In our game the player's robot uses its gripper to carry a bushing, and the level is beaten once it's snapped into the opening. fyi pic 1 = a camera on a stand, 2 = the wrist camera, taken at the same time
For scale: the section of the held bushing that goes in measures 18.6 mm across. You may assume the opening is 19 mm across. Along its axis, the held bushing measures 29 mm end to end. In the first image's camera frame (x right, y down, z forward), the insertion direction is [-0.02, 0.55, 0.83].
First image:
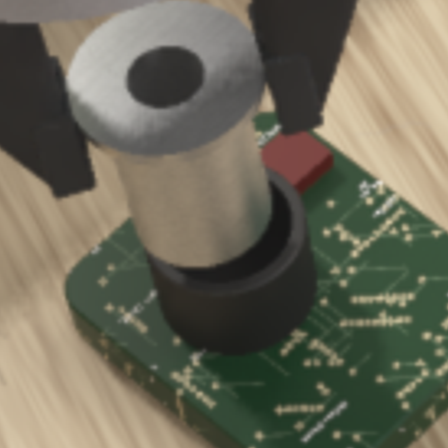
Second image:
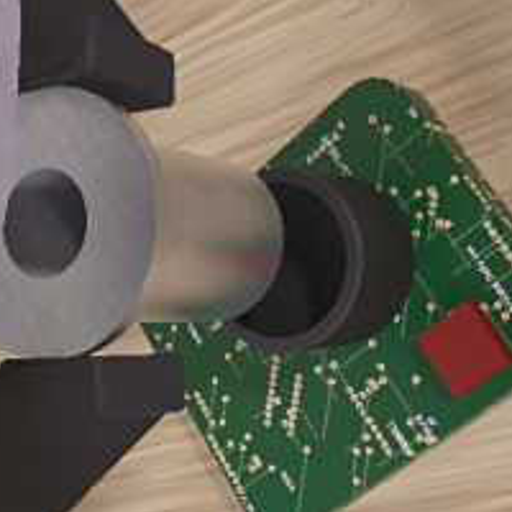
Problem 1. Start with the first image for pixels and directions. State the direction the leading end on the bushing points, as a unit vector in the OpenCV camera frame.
[0.01, 0.58, 0.82]
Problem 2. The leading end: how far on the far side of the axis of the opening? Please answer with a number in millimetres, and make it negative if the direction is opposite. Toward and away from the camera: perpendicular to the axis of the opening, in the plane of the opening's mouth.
-3.2
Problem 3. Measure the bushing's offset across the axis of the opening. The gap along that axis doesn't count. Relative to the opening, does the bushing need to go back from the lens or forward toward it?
Back from the lens, 3.2 mm.
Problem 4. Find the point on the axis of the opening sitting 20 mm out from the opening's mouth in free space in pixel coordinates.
[205, 140]
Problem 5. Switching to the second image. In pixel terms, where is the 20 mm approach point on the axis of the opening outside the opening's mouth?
[179, 258]
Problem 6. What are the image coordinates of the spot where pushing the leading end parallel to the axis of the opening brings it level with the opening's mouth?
[253, 242]
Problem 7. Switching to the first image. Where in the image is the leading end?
[203, 210]
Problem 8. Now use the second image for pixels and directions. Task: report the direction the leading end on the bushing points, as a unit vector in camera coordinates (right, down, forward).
[0.53, 0.03, 0.85]
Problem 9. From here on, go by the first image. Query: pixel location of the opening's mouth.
[224, 225]
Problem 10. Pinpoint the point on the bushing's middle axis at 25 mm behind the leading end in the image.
[170, 96]
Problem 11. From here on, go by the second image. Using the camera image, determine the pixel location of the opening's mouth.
[276, 260]
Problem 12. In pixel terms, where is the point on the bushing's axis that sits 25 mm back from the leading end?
[72, 226]
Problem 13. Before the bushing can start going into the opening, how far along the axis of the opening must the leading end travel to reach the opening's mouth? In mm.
9.1 mm
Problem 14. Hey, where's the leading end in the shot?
[211, 240]
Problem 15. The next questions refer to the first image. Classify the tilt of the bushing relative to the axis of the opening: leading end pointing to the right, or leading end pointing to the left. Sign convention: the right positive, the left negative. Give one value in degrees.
+1.6
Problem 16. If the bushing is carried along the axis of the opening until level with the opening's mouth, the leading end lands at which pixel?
[211, 247]
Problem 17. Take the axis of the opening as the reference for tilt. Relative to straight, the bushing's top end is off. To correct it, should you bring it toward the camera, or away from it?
toward
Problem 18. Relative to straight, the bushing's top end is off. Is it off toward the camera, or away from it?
away
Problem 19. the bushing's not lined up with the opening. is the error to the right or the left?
to the left
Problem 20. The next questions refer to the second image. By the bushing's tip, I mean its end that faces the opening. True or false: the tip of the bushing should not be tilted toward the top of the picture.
False
